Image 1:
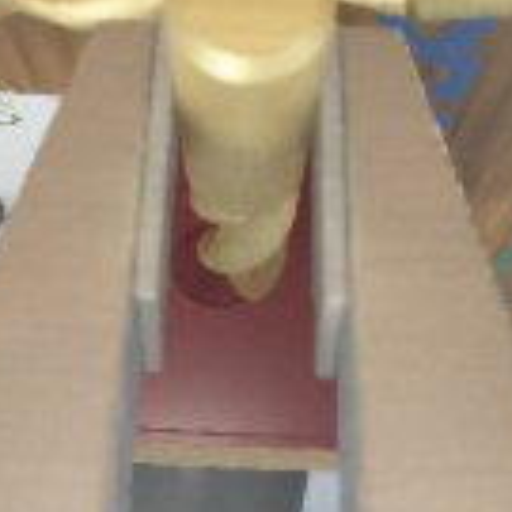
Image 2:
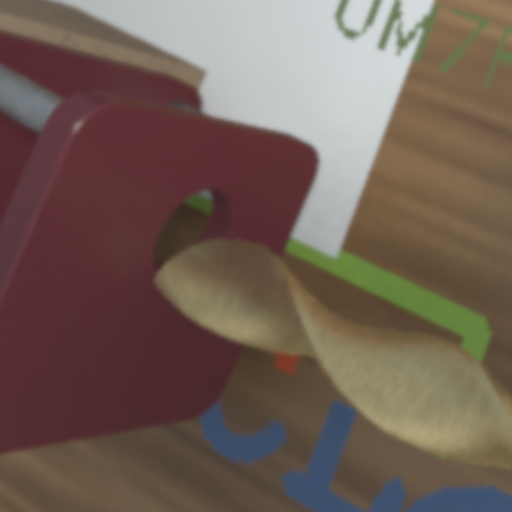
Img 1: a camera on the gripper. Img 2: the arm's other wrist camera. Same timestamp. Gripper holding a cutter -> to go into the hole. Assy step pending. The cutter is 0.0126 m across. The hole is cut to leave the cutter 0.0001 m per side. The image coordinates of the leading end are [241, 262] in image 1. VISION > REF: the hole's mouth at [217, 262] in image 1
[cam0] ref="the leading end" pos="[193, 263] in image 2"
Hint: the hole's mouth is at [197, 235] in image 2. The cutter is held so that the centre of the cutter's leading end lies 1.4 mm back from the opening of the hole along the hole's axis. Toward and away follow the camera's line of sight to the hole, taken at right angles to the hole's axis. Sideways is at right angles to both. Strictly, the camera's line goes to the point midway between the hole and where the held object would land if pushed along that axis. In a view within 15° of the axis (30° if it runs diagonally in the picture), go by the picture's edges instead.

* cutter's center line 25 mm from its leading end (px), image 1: [242, 227]
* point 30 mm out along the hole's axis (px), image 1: [224, 217]
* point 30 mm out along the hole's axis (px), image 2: [365, 333]
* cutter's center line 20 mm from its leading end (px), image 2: [303, 323]
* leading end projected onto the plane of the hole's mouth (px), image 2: [186, 259]
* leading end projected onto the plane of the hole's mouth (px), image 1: [241, 264]
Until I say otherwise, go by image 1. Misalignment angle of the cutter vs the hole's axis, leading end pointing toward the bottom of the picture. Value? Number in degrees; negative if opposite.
-1
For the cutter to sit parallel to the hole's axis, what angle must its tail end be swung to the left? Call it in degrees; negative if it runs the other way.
-2
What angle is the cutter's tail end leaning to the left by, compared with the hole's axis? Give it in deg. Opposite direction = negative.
2
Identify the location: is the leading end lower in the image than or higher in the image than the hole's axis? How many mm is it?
0.2 mm lower
